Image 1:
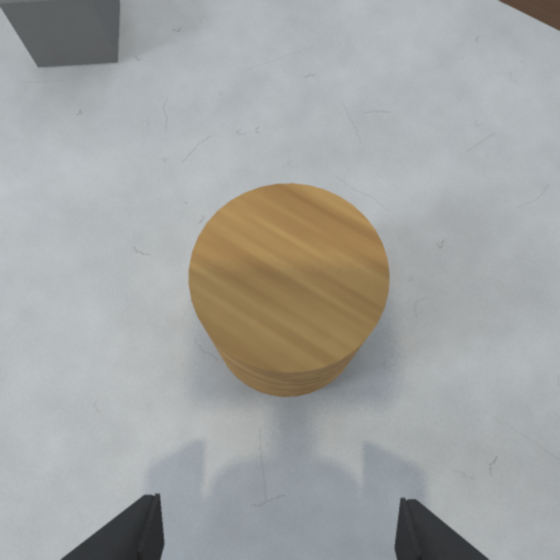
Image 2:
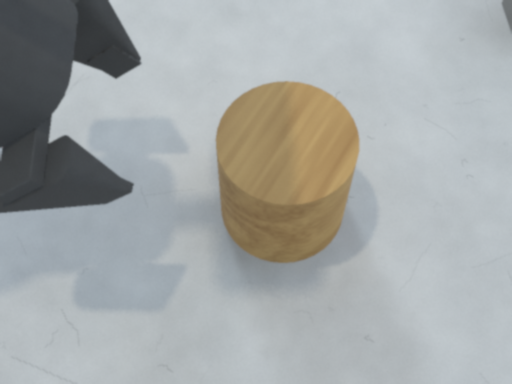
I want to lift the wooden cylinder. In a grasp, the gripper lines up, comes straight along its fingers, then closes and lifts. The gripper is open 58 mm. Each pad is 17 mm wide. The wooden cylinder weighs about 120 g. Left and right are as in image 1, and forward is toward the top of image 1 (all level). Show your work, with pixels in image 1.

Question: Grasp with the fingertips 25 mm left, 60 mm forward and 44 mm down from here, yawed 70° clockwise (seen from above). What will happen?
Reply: Open fingertips: (190, 257) and (235, 402)
Their height above the table: 29 mm
Way in: clear.
The fingers overlap it by 13 mm from their tips.
They only catch its edge, so the first finger pushes it aside.
Answer: A finger catches its edge, and pushes it aside.
